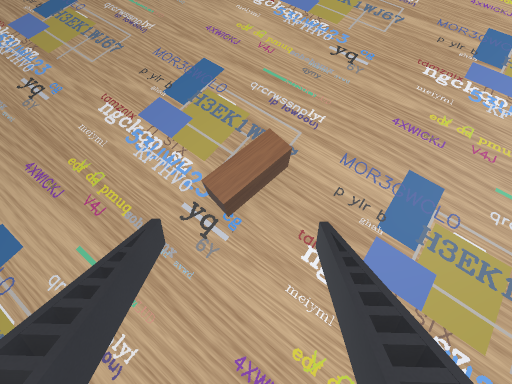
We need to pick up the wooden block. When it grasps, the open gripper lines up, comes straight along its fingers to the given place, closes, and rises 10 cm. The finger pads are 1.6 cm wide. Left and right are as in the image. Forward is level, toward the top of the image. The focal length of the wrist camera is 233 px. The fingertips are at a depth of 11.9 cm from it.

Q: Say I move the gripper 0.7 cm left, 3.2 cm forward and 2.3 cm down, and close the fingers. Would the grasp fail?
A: Yes.
